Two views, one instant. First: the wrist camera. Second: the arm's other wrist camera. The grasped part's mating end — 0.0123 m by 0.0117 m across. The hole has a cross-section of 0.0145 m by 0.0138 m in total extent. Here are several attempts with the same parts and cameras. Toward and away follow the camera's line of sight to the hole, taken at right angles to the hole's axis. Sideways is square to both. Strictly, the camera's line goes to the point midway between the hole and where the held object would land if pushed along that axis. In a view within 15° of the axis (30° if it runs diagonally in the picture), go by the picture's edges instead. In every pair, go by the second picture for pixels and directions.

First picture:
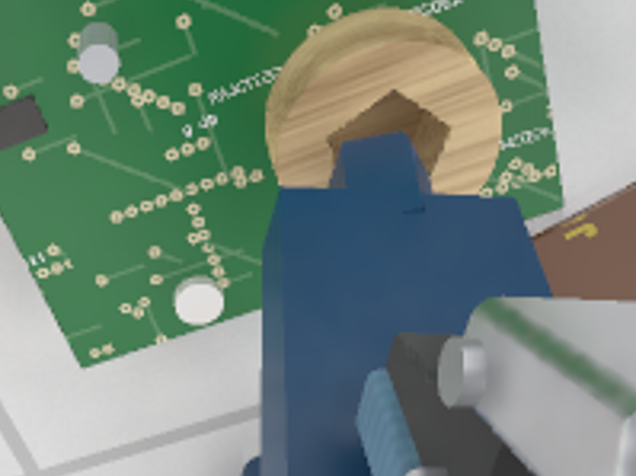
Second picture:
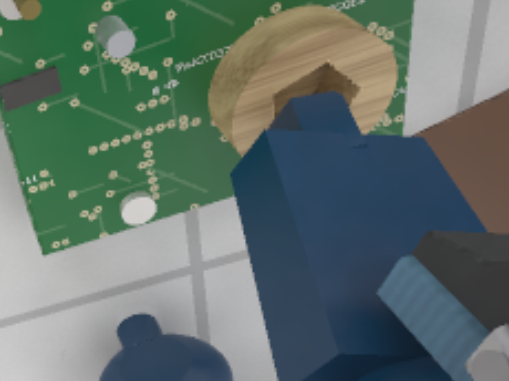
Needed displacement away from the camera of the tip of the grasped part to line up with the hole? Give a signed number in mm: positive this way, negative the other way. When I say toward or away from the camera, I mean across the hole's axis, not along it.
1.2
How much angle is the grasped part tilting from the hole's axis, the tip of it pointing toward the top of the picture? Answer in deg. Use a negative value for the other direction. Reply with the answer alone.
16
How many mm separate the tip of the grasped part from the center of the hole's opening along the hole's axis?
1.9 mm

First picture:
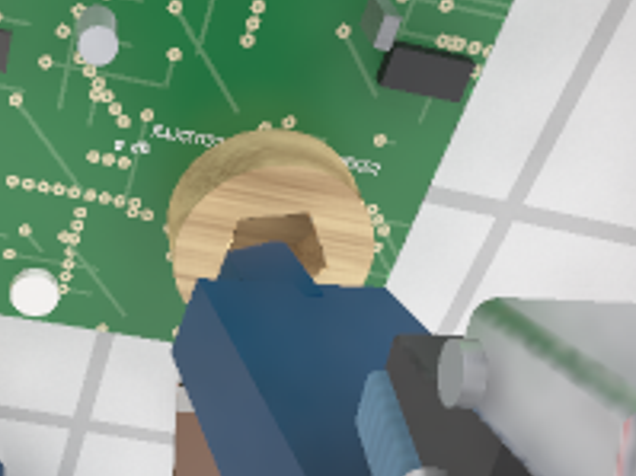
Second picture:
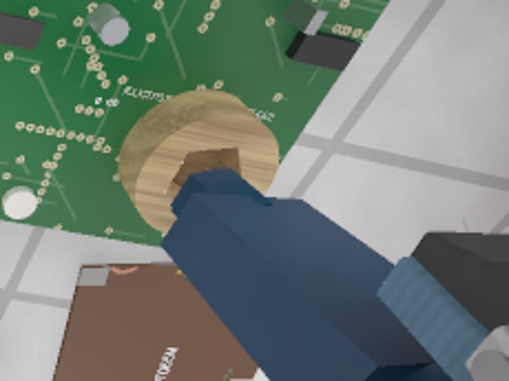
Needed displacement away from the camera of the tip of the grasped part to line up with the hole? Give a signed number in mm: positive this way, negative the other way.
3.4
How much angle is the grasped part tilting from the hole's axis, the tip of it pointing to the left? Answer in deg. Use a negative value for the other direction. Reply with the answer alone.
8
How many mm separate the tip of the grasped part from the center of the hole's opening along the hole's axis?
5.5 mm

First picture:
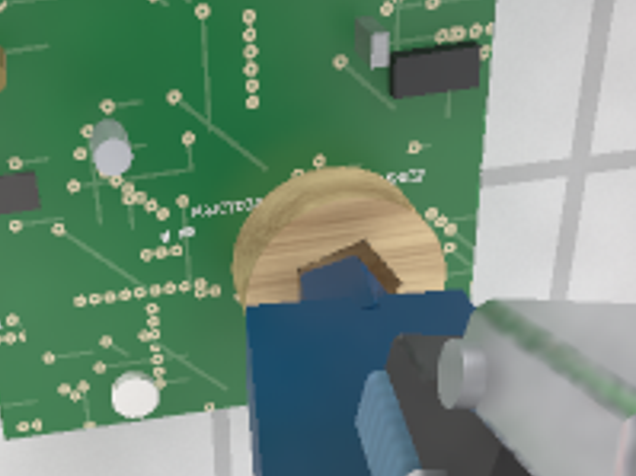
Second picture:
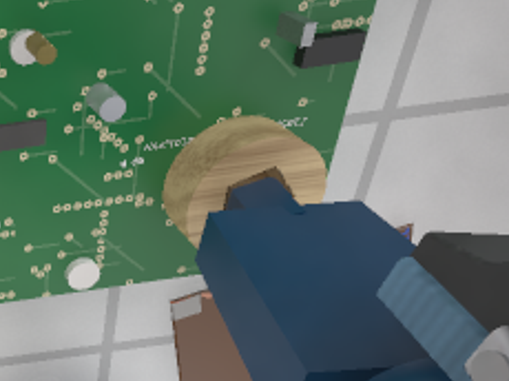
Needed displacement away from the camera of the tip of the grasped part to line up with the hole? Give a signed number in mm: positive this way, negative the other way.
1.5
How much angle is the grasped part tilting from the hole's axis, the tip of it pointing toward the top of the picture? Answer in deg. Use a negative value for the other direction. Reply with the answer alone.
6
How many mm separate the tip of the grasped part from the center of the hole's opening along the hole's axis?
0.7 mm
